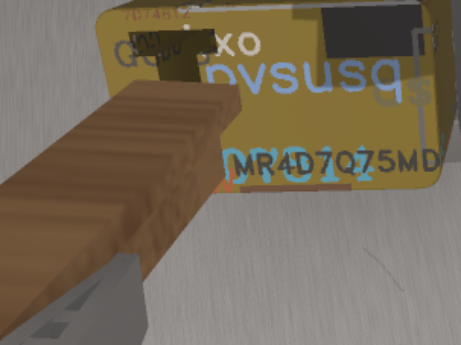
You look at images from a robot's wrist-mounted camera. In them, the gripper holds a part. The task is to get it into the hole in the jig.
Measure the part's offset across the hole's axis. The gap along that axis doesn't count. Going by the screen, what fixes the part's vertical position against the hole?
Bring it higher

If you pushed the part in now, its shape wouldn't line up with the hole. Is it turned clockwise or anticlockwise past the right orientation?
It's turned clockwise past it.

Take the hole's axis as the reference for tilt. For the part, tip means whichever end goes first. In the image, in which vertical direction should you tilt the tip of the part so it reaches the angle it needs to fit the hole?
Down

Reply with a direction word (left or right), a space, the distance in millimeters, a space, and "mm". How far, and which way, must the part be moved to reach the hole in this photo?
left 17.8 mm

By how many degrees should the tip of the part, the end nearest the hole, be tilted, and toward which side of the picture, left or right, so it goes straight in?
2° to the left

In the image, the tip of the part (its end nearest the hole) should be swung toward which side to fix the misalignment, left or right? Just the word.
left
